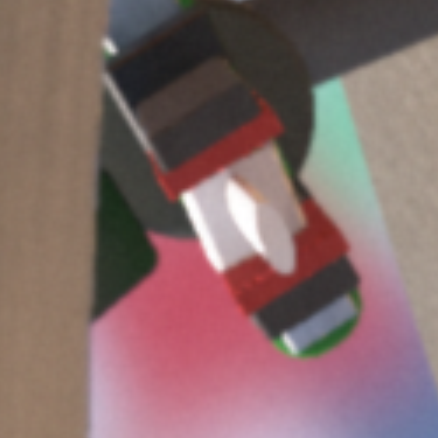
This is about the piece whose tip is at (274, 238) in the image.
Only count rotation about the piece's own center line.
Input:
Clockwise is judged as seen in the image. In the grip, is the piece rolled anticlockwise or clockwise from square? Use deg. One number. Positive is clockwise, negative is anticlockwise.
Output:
7.7
